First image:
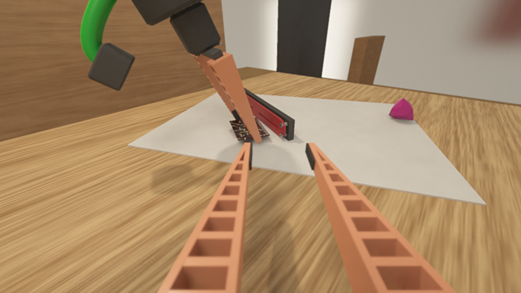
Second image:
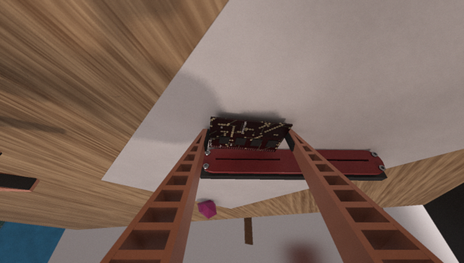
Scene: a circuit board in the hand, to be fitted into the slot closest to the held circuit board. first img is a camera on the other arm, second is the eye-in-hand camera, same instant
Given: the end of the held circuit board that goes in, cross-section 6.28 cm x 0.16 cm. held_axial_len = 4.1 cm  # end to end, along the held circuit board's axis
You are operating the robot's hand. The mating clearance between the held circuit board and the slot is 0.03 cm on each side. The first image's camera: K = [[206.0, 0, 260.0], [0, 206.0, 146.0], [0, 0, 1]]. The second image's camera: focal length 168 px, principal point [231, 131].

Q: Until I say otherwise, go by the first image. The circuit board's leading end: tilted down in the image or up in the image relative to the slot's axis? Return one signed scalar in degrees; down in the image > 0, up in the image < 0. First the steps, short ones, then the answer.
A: Leading end at [262, 125]
30 mm back along its center line: [241, 128]
If it were straight, that would be at [242, 129]
The difference has a component of 1.4 px up in the image
At about 0.74 px/mm, that's 1.4 / 0.74 = 1.9 mm
Its rear end leans asin(1.9 / 30) = 4° that way, so its leading end points down in the image
=> 4
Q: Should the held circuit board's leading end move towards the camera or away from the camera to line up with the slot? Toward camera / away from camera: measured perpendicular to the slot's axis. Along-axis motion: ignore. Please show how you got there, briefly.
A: The first image: leading end at [262, 125], slot at [267, 120]
The second image: leading end at [242, 149], slot at [247, 159]
Let g be the gap along the axis, d the offset away from the first image's camera, and s the offset downward in the first image
s ≈ 6.3 mm
In the first image it looks 9.0 mm out along the axis: 0.91 g + 0.41 d = 9.0
In the second image it looks -6.4 mm across the axis (right is positive): 0.8 d - 0.6 s = -6.4
Solving: g = 11.4 mm, d = -3.3 mm
=> away
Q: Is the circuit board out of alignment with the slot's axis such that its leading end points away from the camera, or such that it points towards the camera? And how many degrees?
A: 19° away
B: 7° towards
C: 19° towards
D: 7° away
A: B
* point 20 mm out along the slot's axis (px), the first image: [255, 122]
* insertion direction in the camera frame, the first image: [0.91, -0.22, 0.35]
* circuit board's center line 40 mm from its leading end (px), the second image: [252, 121]
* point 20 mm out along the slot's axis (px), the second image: [249, 148]
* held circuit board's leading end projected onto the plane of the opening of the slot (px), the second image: [241, 155]
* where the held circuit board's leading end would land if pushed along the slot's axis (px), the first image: [269, 124]
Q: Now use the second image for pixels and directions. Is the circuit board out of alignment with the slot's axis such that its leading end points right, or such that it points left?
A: left
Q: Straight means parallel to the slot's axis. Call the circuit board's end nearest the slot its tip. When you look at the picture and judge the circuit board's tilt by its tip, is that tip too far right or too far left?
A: The tip is too far left.
